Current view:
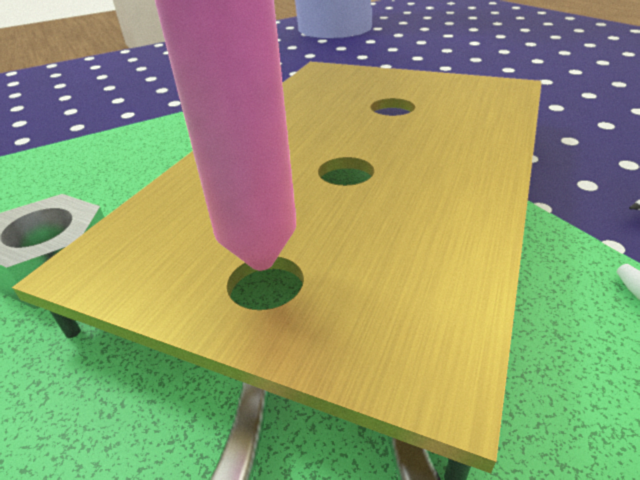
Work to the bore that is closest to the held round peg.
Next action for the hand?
It's lined up and straight, so slide it straight in.
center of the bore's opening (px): (265, 281)
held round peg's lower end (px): (262, 262)
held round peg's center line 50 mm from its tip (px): (230, 83)
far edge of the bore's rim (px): (261, 256)
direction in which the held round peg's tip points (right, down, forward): [0.05, 0.78, 0.63]
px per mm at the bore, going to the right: 3.5
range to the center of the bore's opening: 13.0 cm
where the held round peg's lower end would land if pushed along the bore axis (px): (265, 281)
